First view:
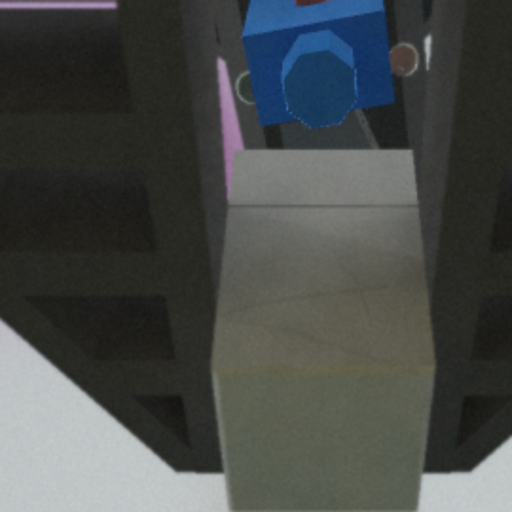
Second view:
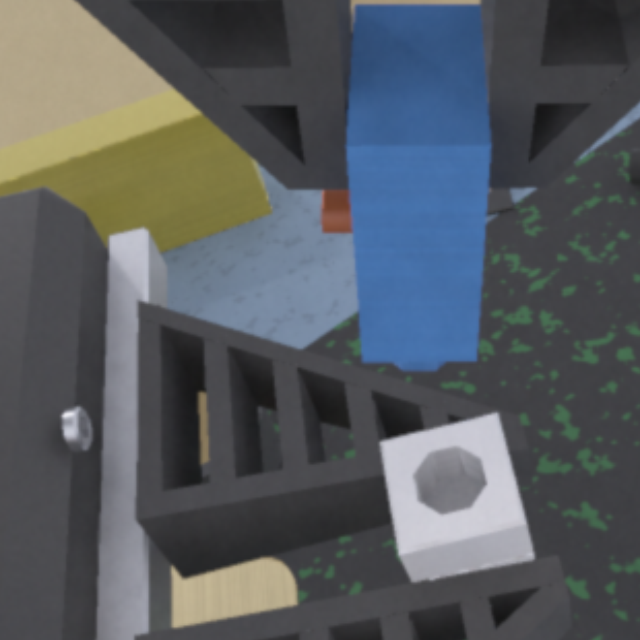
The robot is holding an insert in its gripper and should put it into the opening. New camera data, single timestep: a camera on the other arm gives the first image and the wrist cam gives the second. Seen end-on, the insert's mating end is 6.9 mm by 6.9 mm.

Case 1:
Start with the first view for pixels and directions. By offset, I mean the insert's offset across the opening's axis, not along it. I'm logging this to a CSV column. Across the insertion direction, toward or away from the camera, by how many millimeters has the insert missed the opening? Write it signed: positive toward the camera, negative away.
-1.4

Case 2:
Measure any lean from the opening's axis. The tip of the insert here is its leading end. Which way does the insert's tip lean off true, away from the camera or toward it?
Toward

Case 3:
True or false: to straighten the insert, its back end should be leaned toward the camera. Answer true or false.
true
